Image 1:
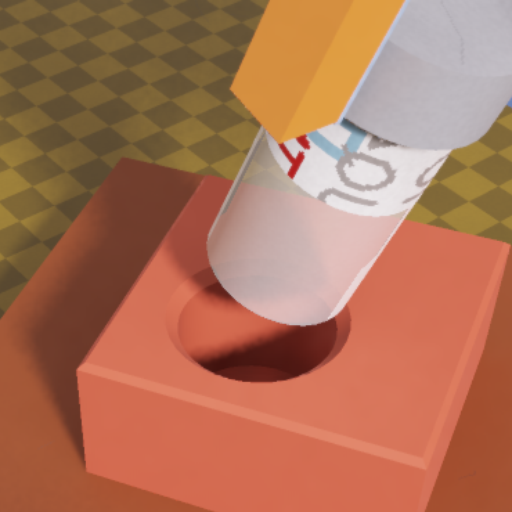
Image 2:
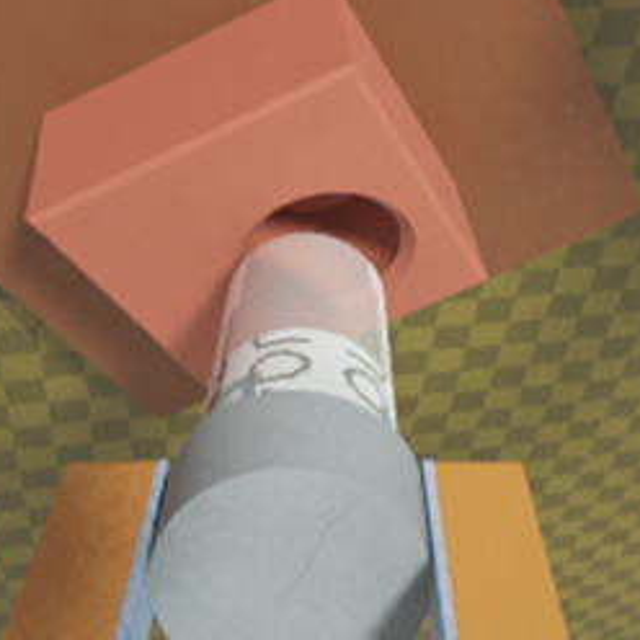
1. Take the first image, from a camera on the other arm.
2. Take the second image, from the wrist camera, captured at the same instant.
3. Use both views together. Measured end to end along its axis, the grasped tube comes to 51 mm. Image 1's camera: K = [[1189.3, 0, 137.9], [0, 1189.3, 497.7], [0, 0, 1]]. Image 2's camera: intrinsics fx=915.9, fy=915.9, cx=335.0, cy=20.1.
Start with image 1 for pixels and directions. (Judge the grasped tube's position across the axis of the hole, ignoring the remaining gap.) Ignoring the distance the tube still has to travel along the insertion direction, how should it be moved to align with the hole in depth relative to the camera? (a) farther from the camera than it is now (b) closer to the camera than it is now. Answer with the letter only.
b
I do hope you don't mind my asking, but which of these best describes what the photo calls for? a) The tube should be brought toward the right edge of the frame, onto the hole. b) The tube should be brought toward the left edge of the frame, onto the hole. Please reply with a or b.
b
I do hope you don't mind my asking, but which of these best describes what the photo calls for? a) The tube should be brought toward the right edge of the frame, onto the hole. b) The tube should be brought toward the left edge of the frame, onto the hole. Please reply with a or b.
b
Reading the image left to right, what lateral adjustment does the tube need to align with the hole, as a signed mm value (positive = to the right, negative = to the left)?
-2.6 mm
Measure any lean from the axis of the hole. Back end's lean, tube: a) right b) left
a
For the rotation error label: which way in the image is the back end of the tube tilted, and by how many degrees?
Right, 19°
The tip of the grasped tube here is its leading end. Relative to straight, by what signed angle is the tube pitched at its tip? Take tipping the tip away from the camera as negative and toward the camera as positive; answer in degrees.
-7°
